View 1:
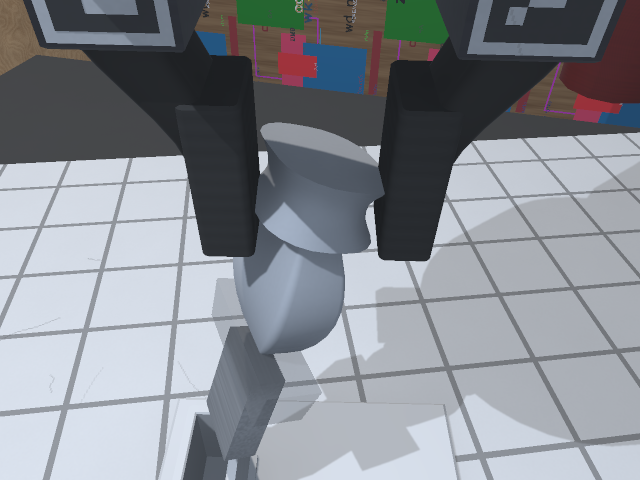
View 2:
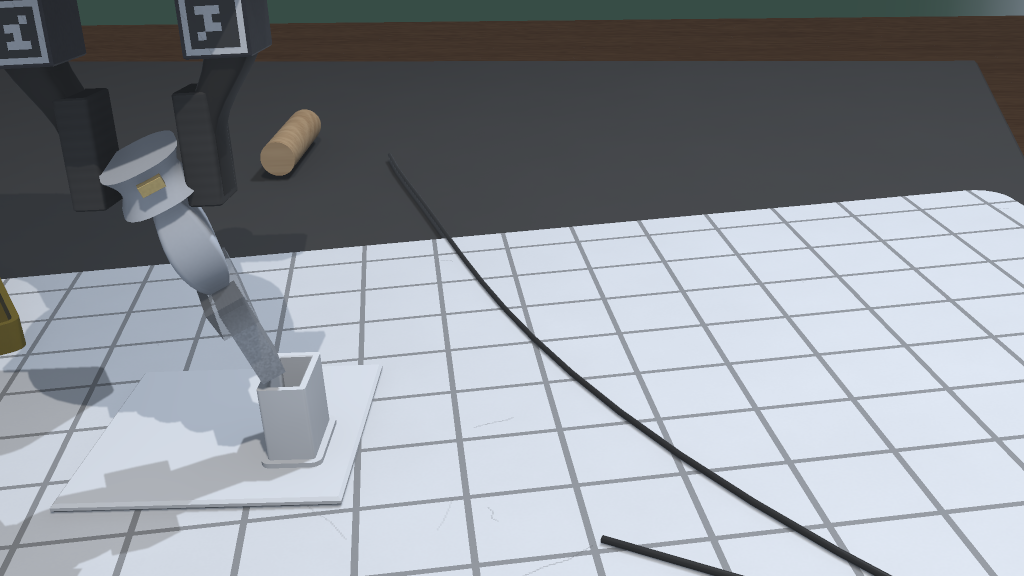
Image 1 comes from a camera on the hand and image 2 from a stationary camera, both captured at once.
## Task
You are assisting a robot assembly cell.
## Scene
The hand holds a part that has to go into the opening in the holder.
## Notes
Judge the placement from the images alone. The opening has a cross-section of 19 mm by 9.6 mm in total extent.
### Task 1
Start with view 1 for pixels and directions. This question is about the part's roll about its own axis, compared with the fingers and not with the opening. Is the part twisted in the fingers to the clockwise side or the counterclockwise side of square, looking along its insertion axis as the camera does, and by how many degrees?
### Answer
the counterclockwise side, 25 degrees

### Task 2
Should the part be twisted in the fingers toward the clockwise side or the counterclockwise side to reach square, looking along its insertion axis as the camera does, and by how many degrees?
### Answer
the clockwise side, 25 degrees

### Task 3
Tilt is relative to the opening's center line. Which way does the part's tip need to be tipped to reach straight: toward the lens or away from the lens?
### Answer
Away from the lens, by 4°.

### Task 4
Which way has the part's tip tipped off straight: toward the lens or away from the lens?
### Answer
Toward the lens, by 4°.

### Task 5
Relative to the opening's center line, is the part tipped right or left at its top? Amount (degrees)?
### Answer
20 degrees right

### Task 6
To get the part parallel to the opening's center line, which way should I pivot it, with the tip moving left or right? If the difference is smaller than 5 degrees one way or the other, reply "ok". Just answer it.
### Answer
Right

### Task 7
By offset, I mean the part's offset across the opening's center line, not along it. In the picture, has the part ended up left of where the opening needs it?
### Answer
No

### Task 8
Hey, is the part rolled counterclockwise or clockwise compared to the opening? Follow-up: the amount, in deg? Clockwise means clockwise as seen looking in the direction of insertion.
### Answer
23 degrees counterclockwise

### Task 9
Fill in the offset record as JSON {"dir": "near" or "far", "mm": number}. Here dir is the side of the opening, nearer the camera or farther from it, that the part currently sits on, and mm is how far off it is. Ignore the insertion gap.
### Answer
{"dir": "far", "mm": 1.6}
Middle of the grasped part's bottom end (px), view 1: (229,429)
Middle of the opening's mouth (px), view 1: (209,450)
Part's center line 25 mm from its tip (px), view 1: (256,353)
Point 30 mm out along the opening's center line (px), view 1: (191,374)
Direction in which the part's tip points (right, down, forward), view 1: [-0.32, 0.82, 0.47]
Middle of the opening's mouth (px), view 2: (289,370)
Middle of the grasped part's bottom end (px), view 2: (269,365)
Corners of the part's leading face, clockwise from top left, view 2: (253,359), (274,347), (285,372), (263,384)
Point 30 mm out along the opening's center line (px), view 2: (274,276)
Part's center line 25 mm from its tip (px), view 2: (227,298)
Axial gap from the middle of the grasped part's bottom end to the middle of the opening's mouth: 3.7 mm
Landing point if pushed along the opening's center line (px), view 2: (271,376)
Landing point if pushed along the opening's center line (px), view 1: (230,437)

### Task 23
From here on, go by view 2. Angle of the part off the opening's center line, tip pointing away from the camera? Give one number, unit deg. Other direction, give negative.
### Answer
+5
